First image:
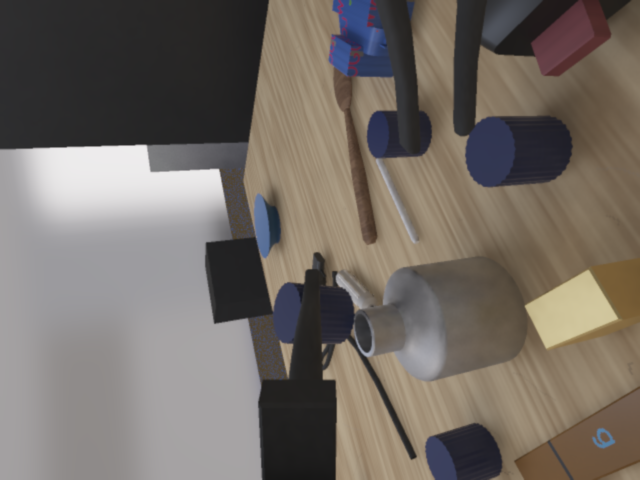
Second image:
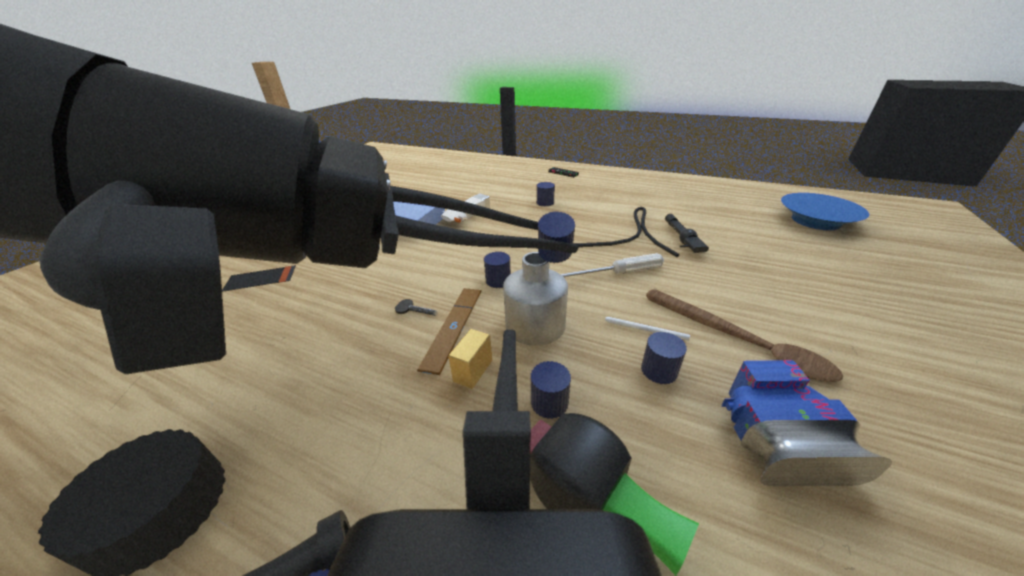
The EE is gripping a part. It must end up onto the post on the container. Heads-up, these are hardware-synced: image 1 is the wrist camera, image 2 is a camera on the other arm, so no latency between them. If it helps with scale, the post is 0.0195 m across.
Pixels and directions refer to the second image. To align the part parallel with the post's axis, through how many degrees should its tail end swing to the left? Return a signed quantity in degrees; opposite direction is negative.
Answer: 0

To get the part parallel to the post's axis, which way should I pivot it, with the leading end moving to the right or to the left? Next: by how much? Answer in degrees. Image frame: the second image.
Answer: 0°

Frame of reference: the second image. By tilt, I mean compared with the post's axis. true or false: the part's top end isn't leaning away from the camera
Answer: true

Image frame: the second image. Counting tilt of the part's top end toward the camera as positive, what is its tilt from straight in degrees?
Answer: 18°

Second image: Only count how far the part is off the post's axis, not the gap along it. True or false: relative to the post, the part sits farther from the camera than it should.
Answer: True

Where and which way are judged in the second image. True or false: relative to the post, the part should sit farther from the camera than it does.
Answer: False

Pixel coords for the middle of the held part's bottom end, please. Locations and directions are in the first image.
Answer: (338, 315)

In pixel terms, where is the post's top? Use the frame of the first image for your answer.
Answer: (363, 333)

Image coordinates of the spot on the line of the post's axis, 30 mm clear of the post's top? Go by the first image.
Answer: (292, 347)

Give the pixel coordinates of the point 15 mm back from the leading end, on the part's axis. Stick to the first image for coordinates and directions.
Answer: (308, 313)

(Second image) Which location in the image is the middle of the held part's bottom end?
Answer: (555, 250)

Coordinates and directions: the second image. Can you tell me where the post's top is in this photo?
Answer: (535, 258)

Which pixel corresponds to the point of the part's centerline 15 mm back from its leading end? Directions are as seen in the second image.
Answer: (555, 235)

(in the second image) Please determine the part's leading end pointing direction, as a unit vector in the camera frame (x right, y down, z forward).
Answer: [0.05, 0.60, 0.80]

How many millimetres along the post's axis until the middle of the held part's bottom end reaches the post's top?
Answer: 5.3 mm

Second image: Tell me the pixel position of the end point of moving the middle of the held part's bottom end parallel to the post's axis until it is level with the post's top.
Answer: (554, 256)

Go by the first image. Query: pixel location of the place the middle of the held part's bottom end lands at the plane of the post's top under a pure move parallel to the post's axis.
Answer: (349, 313)

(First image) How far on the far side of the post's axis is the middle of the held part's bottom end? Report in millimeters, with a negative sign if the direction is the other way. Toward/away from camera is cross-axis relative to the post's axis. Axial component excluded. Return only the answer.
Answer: 10.3

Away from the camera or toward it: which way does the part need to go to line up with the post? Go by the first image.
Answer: toward
